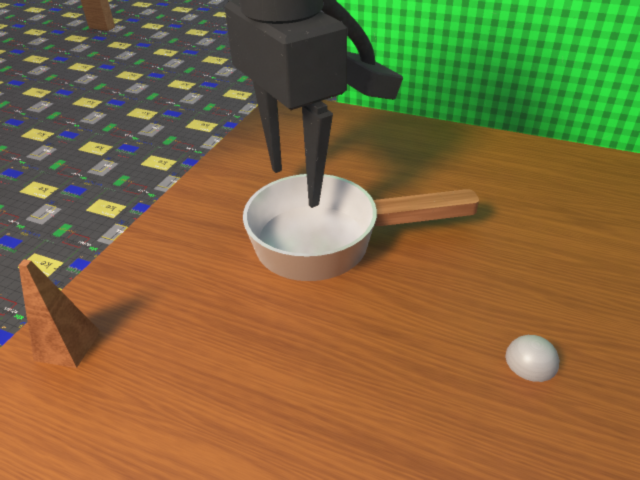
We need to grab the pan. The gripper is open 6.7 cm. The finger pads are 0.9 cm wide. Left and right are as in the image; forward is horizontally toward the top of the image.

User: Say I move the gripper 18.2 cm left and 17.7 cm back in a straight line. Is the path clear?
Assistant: No.
